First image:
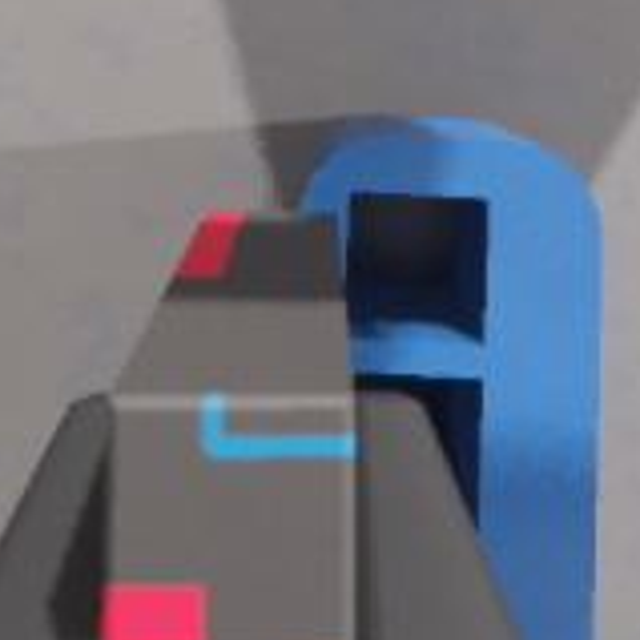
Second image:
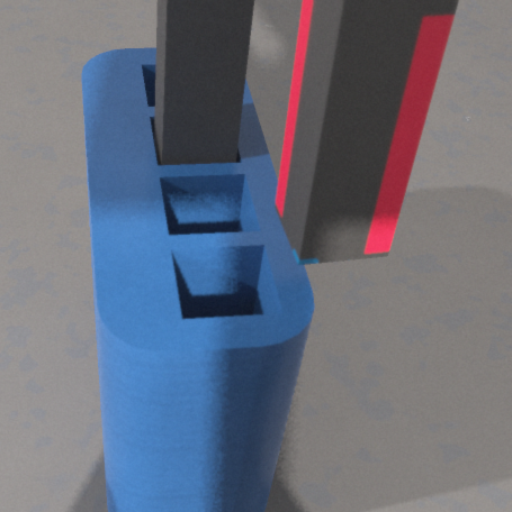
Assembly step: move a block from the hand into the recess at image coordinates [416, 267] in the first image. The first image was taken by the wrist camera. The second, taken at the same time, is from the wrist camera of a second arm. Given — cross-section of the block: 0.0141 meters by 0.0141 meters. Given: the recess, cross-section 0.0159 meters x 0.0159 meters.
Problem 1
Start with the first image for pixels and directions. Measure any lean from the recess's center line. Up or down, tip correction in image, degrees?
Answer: Down 2°
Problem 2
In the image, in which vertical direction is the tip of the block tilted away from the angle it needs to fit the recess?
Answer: Up
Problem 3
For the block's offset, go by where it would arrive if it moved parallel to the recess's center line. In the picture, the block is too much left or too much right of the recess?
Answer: Too much left
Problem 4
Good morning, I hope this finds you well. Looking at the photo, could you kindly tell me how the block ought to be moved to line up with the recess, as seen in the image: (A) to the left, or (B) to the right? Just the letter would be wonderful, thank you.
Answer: B
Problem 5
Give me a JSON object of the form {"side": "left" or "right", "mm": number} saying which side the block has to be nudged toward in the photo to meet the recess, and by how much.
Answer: {"side": "right", "mm": 16.0}
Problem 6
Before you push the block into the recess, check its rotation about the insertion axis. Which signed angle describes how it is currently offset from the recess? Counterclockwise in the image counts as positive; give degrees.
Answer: +3°
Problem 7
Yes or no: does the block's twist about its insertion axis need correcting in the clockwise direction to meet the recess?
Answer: Yes
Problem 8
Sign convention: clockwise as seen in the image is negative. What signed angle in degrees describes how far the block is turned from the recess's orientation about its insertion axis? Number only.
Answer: 3
